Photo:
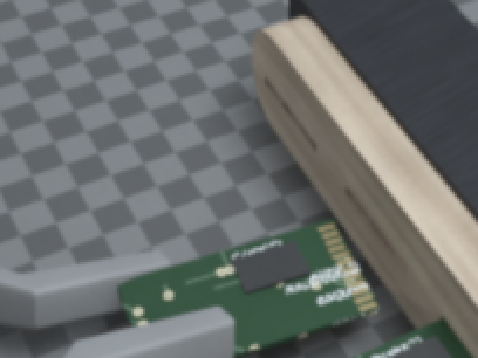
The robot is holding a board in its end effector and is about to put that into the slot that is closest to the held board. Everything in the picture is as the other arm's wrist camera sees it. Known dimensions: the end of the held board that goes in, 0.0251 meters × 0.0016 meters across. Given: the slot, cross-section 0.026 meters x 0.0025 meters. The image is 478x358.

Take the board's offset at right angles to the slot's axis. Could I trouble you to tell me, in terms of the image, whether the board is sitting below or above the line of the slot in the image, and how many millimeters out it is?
Below, 5.3 mm
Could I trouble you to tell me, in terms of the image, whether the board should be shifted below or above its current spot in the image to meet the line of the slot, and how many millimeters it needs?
Above, 5.3 mm
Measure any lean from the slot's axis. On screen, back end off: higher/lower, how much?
Higher, 5°
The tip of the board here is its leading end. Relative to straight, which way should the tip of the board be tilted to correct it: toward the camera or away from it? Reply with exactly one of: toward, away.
away
